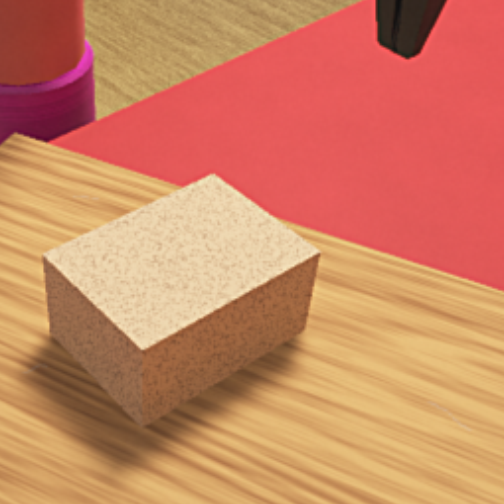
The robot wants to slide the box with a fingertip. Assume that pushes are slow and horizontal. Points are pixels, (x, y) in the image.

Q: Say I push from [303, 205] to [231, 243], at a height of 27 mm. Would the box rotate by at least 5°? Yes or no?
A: No
